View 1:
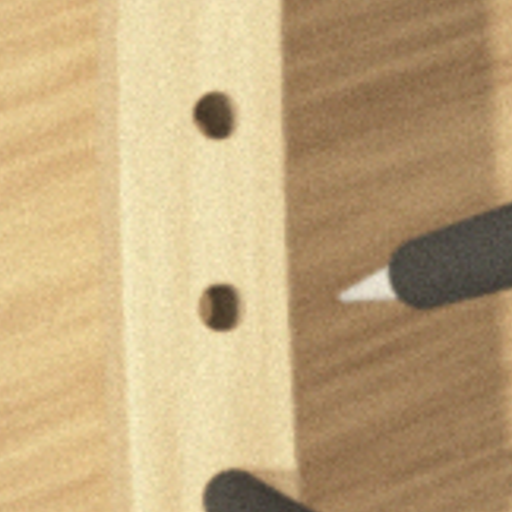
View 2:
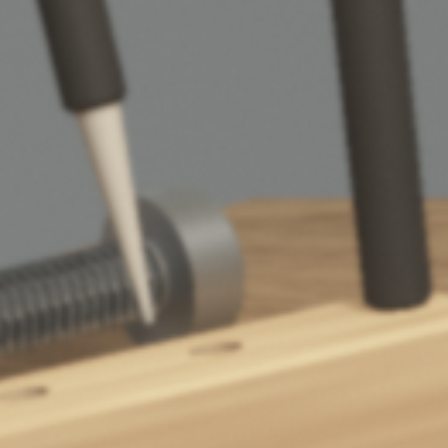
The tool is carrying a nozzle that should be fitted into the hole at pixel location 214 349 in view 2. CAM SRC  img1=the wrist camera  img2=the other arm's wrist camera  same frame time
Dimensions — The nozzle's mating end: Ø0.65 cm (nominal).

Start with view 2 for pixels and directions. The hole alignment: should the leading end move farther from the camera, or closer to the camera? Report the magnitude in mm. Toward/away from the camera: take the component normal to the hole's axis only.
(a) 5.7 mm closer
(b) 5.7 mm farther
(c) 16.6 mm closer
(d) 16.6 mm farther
c
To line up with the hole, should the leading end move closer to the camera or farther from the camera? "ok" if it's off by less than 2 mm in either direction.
closer
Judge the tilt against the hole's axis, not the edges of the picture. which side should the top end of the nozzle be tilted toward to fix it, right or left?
right
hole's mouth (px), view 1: (222, 307)
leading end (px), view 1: (344, 297)
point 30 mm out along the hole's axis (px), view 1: (260, 307)
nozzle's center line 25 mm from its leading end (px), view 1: (400, 280)
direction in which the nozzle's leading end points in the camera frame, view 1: [-0.47, 0.15, 0.87]
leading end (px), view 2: (149, 321)
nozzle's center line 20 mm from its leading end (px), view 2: (116, 190)
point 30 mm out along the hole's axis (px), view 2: (187, 133)
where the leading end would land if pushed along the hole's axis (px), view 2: (150, 332)
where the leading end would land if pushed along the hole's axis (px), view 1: (341, 297)
